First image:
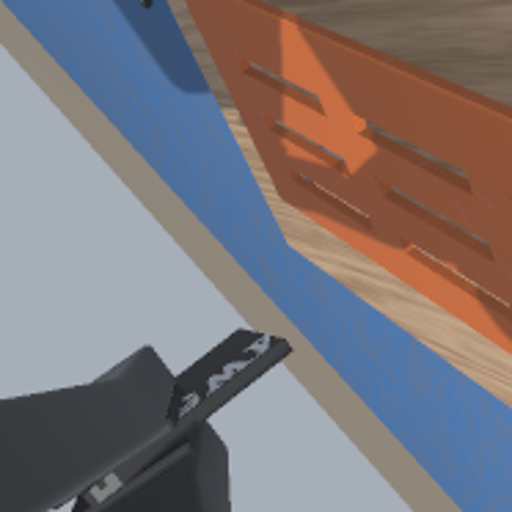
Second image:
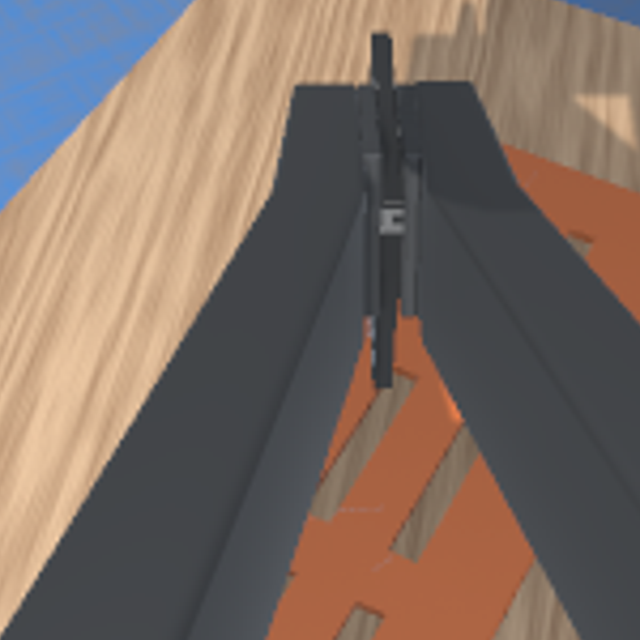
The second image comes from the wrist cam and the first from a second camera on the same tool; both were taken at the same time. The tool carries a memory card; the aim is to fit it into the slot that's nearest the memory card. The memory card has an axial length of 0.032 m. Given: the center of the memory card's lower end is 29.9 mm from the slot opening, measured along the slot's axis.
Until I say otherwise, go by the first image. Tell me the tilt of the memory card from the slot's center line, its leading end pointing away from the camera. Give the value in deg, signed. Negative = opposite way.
0.0

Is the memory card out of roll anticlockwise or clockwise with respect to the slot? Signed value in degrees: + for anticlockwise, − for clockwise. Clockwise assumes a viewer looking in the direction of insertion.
29.6

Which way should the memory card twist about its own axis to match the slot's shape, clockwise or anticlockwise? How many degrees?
29.6° clockwise

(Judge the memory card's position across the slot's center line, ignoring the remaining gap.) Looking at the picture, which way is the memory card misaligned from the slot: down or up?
Up

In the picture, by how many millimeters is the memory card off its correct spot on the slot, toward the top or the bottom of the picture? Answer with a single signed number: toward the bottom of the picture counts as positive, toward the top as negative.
-1.1 mm

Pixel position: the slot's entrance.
(431, 217)

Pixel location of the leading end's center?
(265, 338)

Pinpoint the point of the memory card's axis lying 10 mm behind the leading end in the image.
(208, 382)

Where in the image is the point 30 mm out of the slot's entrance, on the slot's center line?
(268, 344)

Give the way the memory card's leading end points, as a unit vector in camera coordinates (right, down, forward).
[0.78, -0.60, 0.17]

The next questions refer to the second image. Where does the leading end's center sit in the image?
(377, 304)

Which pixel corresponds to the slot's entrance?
(362, 441)

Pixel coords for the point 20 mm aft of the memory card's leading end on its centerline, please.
(383, 191)

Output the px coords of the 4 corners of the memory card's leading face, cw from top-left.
(364, 226), (381, 226), (391, 390), (372, 390)

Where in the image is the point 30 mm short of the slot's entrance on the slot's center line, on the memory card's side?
(368, 305)

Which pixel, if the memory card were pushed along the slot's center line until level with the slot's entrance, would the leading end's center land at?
(370, 440)

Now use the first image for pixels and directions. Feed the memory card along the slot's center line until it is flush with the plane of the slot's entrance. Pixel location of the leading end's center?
(427, 211)
